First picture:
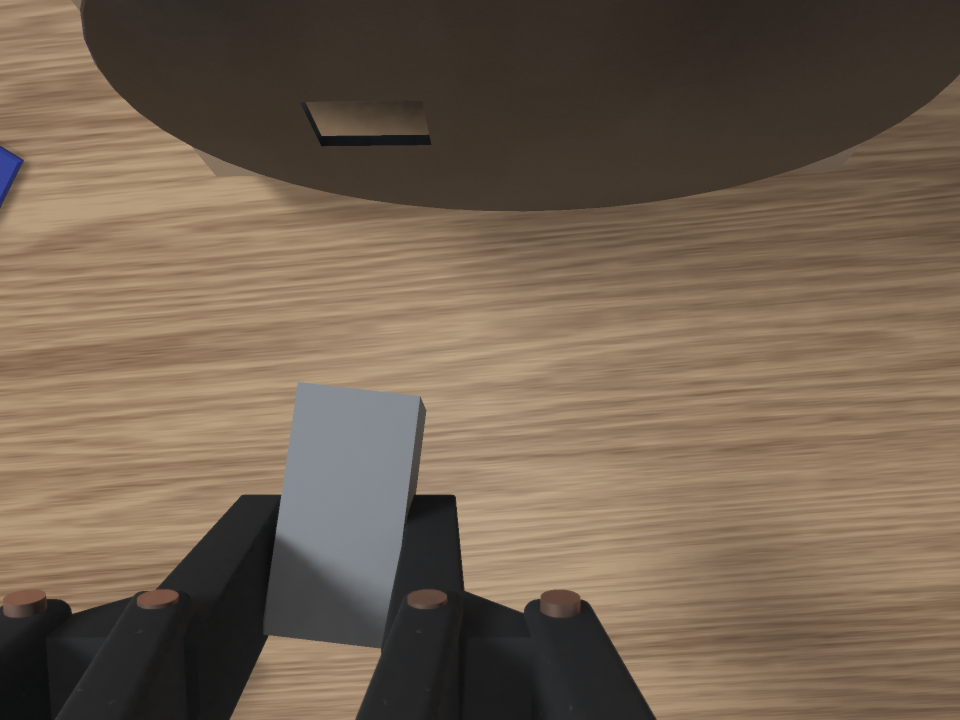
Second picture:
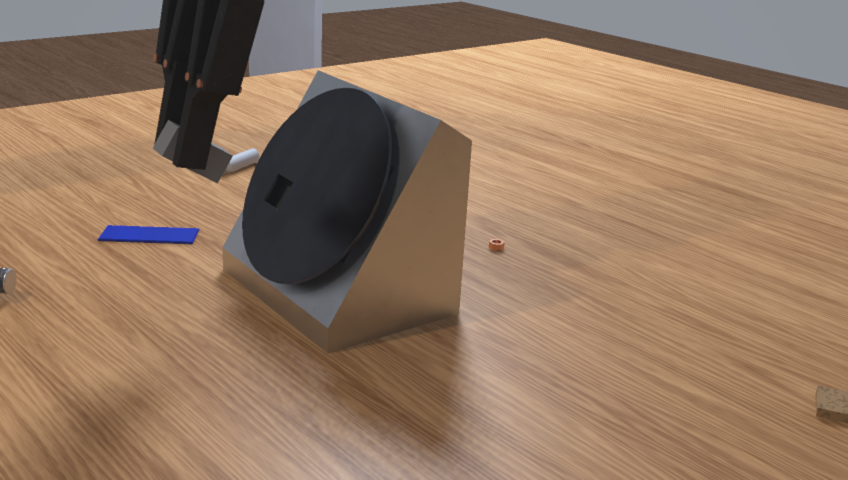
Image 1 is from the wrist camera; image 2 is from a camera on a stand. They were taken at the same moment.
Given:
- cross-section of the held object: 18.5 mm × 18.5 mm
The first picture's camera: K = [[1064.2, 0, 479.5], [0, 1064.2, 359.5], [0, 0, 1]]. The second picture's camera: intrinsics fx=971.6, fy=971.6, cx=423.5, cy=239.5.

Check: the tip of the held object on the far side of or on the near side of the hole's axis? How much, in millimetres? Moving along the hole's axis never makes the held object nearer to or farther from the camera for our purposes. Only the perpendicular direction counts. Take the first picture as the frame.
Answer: Far side, 2 mm

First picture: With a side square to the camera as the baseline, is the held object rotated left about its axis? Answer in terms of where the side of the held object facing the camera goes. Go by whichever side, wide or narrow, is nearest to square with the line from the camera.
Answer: Yes

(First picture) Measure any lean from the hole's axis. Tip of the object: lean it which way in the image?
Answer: Left

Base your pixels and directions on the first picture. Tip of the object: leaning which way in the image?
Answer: Right
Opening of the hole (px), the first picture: [368, 124]
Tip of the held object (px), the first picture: [365, 396]
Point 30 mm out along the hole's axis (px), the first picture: [365, 304]
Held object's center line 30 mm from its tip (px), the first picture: [339, 589]
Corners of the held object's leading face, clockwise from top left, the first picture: [297, 381], [420, 396], [426, 410], [316, 397]
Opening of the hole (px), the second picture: [278, 191]
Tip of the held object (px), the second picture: [219, 165]
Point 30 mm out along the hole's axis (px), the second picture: [240, 172]
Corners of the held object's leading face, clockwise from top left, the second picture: [222, 148], [233, 155], [217, 183], [207, 175]
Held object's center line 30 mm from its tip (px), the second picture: [175, 143]
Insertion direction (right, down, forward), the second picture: [0.64, 0.34, 0.69]
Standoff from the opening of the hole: 45 mm
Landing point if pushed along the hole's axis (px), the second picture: [277, 193]
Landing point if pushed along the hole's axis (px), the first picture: [370, 128]
